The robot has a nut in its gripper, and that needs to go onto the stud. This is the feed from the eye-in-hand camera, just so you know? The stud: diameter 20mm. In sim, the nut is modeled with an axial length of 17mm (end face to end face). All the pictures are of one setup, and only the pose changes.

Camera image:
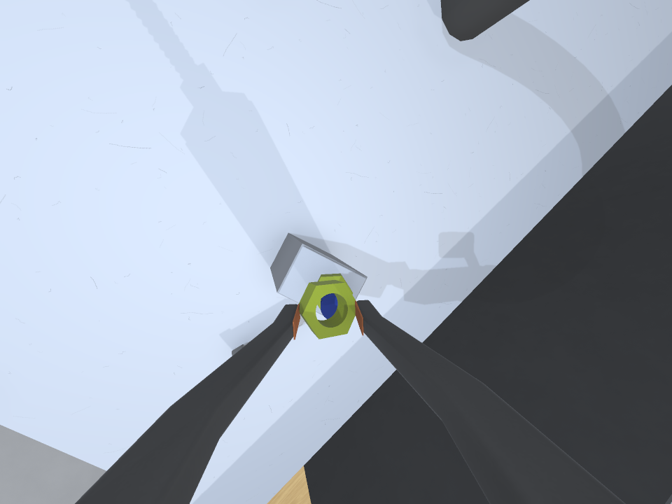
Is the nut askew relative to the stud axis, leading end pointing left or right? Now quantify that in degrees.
Left, 19 deg
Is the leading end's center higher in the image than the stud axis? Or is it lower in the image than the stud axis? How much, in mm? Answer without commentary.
Higher, 3.9 mm
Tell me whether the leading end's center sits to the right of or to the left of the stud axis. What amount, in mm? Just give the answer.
Left, 7.6 mm

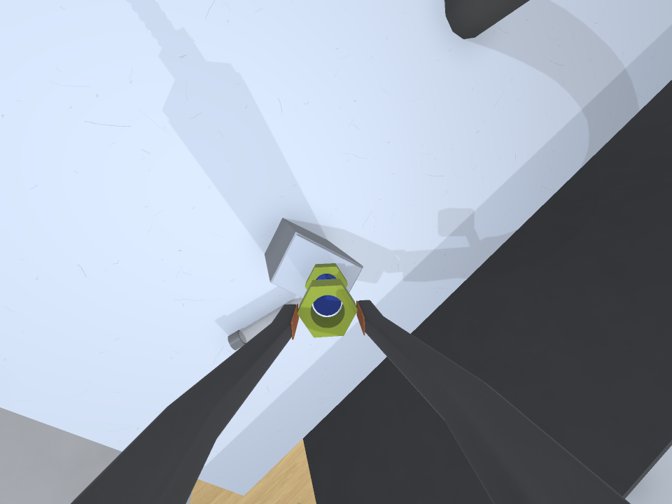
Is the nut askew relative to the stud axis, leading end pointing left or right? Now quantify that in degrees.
0 deg
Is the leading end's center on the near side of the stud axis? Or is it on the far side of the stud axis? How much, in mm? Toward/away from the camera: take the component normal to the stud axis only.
0.0 mm
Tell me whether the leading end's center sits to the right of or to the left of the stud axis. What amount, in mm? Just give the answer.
0.0 mm

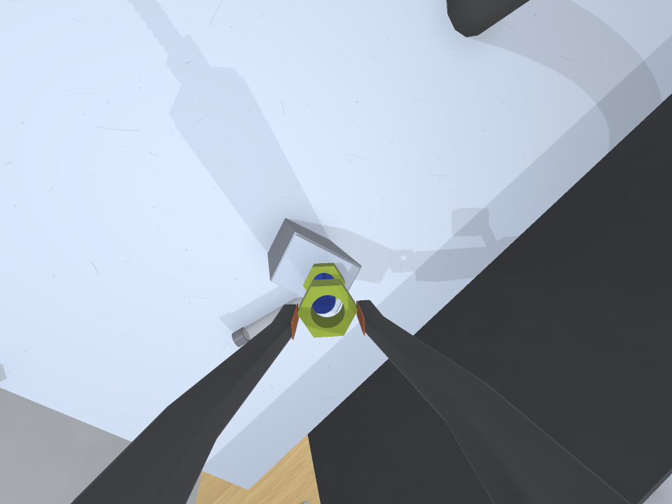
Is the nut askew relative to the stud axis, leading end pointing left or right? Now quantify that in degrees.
Left, 2 deg
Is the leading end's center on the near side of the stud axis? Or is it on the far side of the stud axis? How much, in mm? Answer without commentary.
Near side, 0.6 mm
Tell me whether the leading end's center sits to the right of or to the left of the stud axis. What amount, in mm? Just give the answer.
Right, 3.8 mm

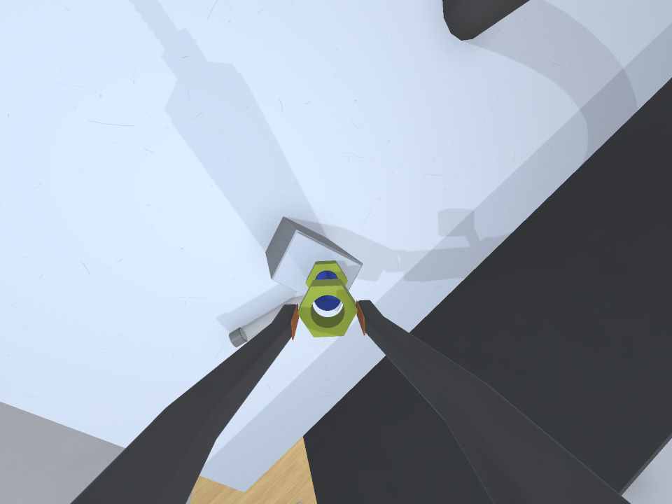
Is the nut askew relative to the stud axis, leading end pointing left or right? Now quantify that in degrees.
Right, 2 deg
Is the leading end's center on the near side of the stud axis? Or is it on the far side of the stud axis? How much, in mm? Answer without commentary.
Far side, 2.0 mm
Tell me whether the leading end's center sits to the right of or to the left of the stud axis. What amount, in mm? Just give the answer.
0.0 mm

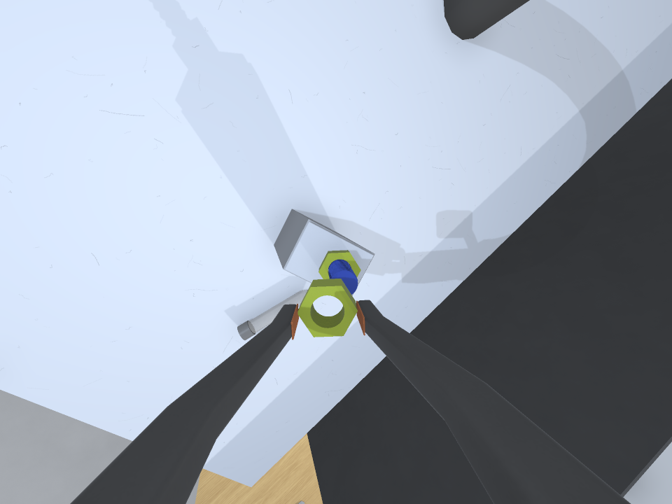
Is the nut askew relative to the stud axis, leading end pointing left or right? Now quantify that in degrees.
Right, 3 deg
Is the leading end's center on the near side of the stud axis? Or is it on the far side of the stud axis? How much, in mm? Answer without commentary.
Far side, 9.3 mm
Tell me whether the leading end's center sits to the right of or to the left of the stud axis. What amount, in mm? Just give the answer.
Left, 12.9 mm

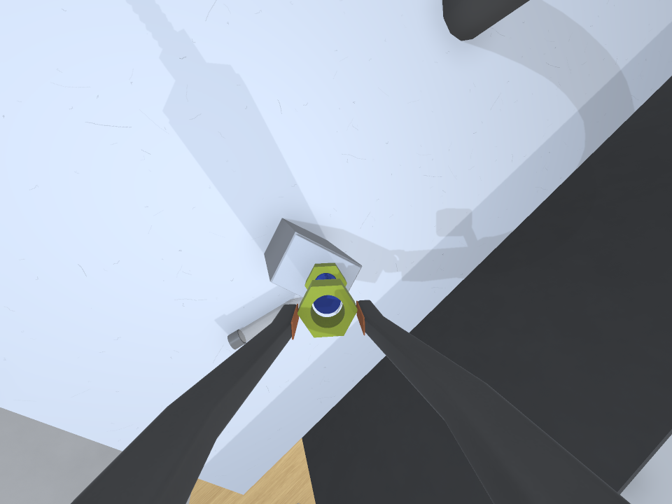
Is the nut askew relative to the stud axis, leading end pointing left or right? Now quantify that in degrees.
0 deg
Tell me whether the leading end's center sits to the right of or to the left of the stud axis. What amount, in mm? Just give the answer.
Right, 0.1 mm
